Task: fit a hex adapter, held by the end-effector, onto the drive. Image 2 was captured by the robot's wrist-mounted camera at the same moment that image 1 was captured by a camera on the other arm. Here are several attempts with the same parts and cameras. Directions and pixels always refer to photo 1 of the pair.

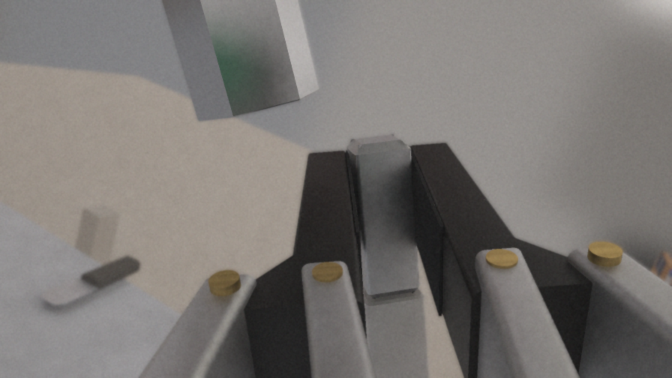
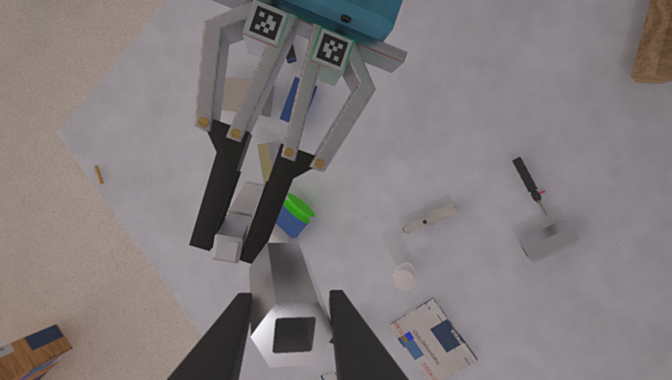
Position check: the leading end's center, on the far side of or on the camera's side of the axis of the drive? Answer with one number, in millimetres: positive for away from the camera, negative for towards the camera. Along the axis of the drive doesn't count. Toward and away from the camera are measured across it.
-3.9
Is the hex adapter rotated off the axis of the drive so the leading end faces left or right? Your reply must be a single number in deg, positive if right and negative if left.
+8
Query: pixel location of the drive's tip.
[376, 139]
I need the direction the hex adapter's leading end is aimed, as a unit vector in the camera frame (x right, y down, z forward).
[0.23, 0.94, 0.25]
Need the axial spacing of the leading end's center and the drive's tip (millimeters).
10.6

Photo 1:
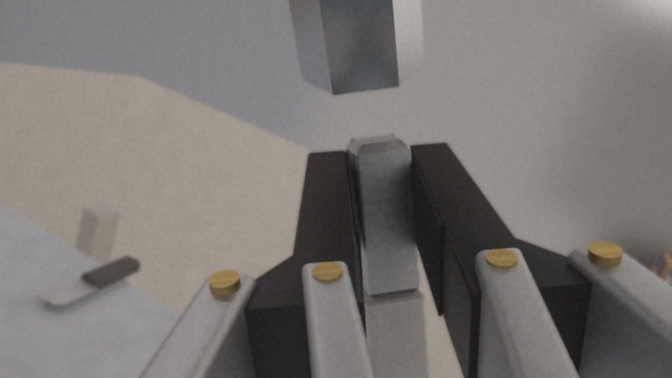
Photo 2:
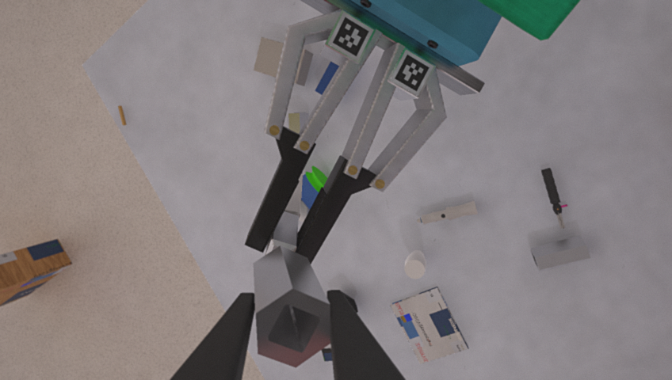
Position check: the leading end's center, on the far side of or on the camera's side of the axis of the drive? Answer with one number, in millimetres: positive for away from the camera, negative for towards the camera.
-0.4
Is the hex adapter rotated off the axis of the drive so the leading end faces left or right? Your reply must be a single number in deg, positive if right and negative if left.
+1
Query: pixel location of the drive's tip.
[376, 139]
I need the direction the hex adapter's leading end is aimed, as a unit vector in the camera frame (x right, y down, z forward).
[0.13, 0.85, 0.51]
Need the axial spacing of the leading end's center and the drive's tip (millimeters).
15.2

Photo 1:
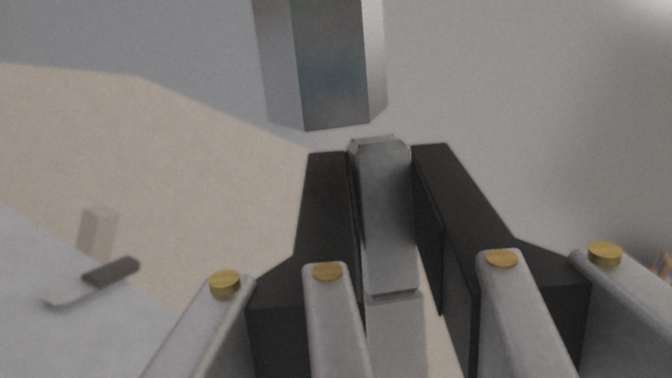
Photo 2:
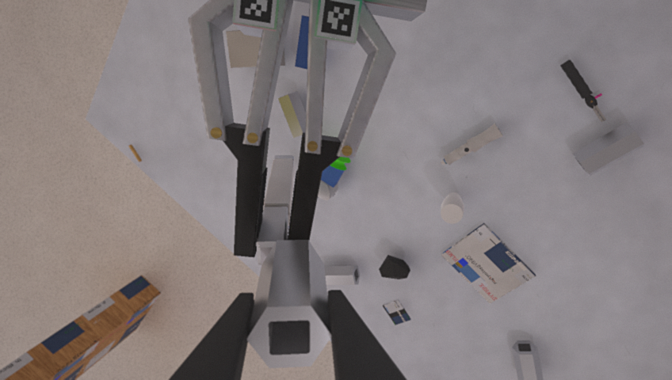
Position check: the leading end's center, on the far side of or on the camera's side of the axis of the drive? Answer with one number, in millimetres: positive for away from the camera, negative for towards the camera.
-1.8
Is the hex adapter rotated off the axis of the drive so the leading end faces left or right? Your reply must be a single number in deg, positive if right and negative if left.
0
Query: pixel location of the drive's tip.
[376, 139]
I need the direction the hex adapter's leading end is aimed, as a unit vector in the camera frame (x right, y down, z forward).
[0.09, 0.93, 0.37]
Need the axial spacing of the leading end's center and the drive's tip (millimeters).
6.7
